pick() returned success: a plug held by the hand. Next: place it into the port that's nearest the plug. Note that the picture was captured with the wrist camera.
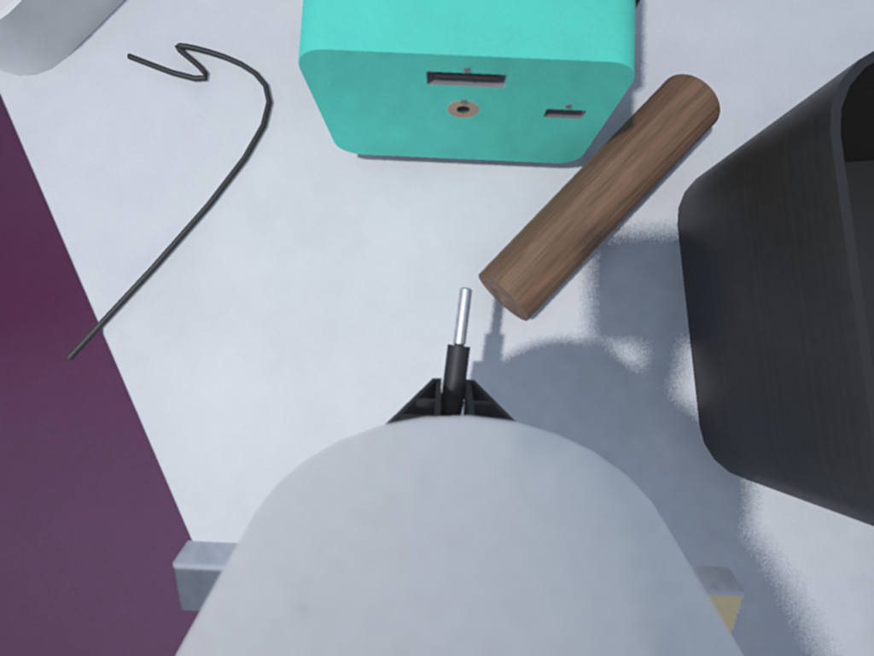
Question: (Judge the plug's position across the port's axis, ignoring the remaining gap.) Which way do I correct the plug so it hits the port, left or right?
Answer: left
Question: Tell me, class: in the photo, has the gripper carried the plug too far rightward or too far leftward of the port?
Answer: It has carried it too far rightward.
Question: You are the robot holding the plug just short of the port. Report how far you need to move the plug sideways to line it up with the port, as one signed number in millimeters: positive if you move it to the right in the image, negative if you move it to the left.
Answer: -3 mm
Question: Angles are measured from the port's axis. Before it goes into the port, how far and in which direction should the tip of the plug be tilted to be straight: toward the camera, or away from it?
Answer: 3° away from the camera
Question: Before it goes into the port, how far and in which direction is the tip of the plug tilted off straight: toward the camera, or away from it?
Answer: 3° toward the camera
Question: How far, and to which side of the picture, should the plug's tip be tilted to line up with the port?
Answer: 4° to the left
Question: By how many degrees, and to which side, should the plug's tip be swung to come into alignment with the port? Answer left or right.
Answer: 4 degrees, left
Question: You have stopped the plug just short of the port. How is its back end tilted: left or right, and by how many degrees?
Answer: Left, 4°
